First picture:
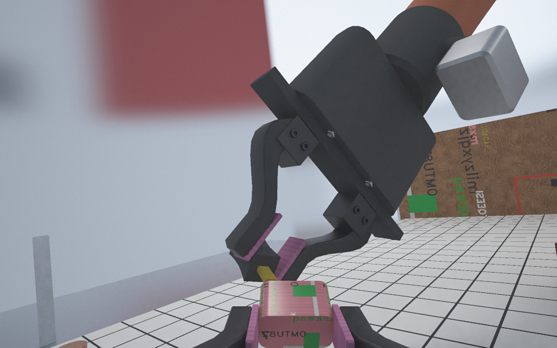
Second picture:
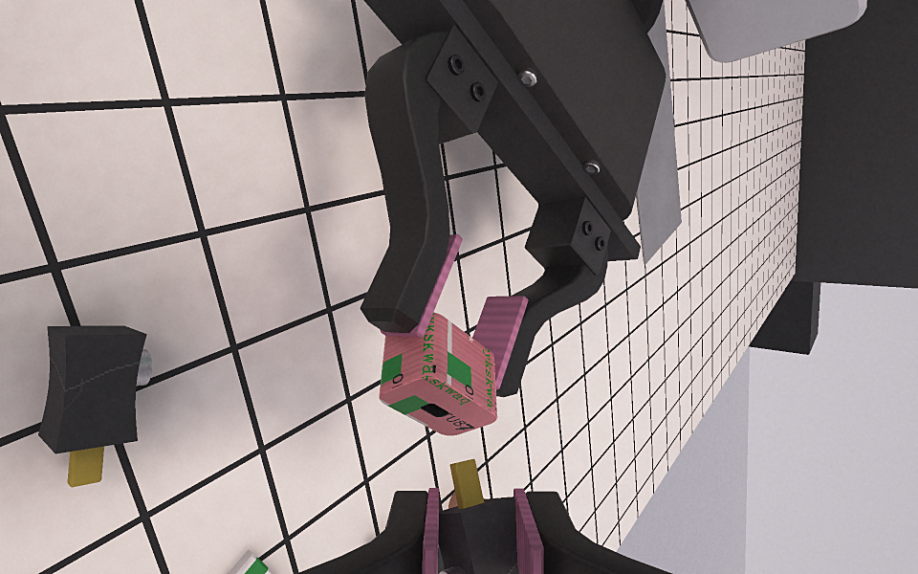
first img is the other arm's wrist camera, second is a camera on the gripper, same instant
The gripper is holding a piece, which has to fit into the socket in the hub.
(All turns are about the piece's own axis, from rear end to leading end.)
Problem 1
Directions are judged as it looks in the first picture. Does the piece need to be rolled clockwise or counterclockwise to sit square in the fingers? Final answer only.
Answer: clockwise
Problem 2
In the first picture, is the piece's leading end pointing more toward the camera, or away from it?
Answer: toward
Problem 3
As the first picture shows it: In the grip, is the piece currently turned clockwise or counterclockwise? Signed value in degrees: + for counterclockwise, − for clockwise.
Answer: 30.3
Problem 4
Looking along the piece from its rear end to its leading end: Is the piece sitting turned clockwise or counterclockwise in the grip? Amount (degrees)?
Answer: clockwise, 30.3°
